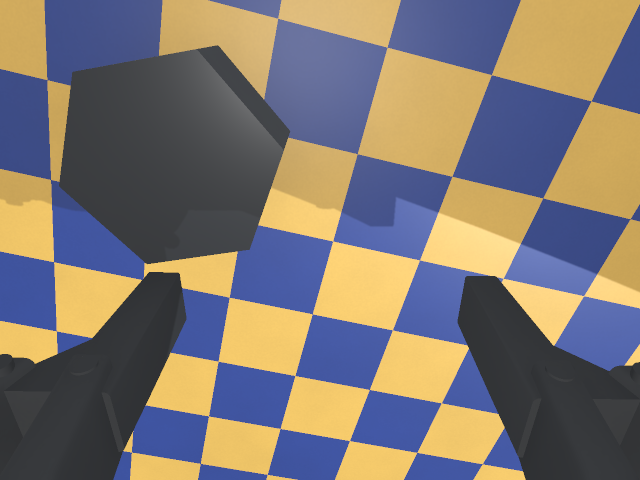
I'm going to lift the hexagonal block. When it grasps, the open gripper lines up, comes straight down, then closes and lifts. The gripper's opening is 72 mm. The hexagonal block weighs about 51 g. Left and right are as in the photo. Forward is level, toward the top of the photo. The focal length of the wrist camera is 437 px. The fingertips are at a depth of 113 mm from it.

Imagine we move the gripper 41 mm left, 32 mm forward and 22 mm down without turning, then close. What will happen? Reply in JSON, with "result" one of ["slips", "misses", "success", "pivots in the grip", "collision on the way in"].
{"result": "success"}

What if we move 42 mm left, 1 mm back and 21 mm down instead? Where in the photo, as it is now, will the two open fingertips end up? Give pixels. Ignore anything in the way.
(67, 259) and (304, 262)

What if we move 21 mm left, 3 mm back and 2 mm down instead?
(108, 302) and (378, 306)

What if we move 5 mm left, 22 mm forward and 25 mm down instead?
(180, 183) and (431, 186)

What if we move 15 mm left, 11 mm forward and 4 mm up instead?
(109, 267) and (410, 271)

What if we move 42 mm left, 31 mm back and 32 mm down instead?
(103, 317) and (304, 320)
